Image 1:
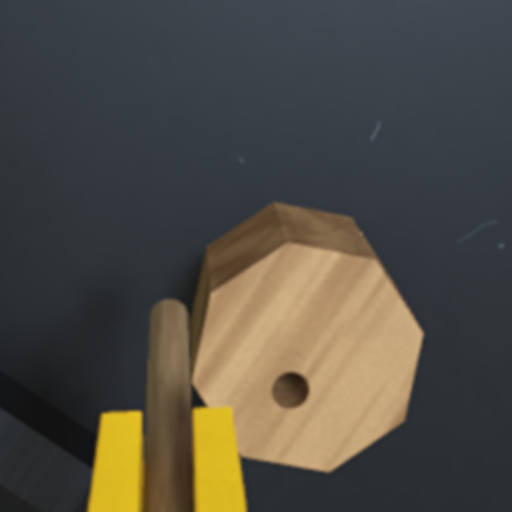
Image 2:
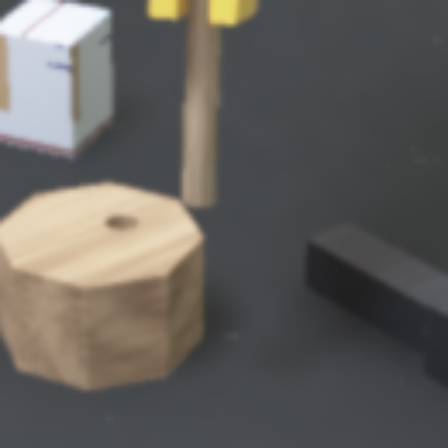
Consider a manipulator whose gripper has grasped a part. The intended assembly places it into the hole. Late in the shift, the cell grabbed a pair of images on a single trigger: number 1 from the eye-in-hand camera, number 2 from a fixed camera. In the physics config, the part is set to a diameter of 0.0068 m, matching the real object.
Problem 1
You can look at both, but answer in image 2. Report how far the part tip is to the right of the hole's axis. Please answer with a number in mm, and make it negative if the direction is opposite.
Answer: 17.0
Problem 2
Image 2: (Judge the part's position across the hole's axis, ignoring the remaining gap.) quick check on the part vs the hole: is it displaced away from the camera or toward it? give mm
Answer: toward the camera, 30.7 mm
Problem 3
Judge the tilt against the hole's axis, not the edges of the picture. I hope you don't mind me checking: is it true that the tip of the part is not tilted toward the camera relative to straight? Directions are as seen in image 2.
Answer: No
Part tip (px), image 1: (168, 317)
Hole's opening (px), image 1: (290, 391)
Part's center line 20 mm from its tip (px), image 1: (168, 383)
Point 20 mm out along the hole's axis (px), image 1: (303, 446)
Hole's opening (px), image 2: (121, 221)
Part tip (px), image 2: (198, 200)
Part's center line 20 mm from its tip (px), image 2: (201, 111)
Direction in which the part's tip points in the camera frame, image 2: [-0.01, 0.91, 0.42]
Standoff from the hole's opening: 22.1 mm
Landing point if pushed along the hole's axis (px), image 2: (198, 290)
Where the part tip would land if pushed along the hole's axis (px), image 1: (169, 270)
